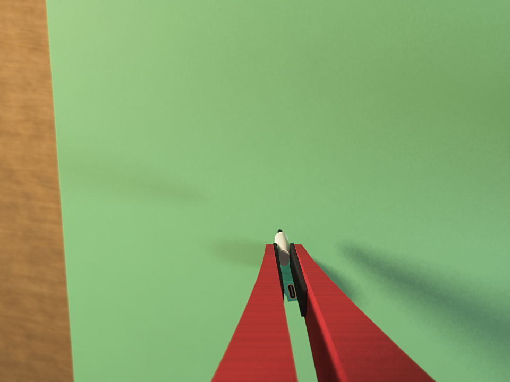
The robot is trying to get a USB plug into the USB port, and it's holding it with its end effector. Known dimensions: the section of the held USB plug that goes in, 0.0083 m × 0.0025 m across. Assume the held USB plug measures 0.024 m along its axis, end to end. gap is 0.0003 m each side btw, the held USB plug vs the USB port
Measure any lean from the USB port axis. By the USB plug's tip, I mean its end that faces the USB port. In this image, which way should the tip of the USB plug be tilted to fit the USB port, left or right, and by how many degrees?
Right, 6 degrees

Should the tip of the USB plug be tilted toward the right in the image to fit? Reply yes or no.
yes

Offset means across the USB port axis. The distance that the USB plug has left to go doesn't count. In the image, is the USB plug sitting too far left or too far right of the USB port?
Left

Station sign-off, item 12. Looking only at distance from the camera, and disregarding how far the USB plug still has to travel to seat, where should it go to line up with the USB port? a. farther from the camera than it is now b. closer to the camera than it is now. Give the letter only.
a

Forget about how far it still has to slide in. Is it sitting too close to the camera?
Yes

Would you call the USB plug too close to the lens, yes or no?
Yes

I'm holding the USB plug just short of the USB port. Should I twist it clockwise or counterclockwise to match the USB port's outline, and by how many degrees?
Counterclockwise, 14 degrees.

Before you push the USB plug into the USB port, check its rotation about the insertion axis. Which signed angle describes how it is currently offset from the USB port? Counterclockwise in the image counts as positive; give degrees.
-14°
